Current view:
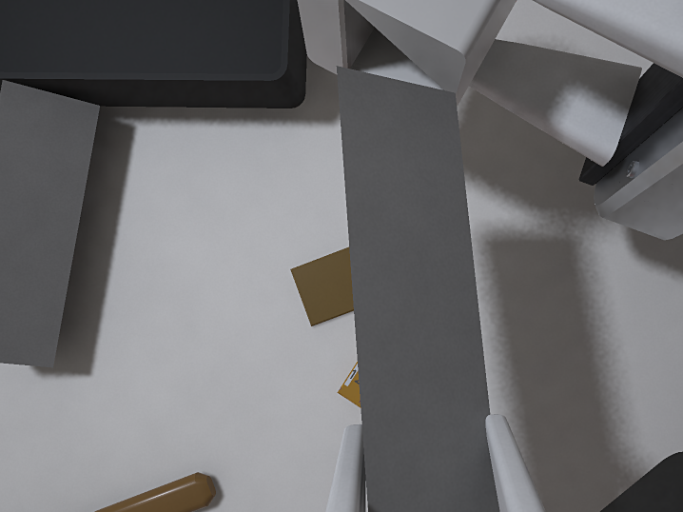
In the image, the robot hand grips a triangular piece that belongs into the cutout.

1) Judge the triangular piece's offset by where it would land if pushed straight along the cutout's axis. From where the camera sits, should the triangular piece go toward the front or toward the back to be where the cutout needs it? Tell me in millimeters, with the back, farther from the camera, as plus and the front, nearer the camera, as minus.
+3.9 mm

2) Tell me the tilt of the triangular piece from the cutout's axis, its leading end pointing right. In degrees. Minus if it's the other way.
-32

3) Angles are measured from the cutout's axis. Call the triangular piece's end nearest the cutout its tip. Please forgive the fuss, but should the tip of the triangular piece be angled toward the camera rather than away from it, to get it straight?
Yes

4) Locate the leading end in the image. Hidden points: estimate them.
[379, 98]

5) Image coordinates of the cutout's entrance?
[376, 57]

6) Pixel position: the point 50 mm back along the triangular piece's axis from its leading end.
[395, 287]

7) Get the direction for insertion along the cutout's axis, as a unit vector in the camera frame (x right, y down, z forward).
[0.48, -0.86, 0.15]

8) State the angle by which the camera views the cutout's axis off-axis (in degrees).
63 degrees

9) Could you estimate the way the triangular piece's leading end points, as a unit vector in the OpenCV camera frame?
[-0.08, -0.98, 0.18]

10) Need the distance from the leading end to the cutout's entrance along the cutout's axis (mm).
11.0 mm

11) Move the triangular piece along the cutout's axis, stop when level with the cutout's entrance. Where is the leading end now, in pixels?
[399, 64]

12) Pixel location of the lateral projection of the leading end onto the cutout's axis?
[356, 91]

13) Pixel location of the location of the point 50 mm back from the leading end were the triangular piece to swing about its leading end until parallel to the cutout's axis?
[282, 263]
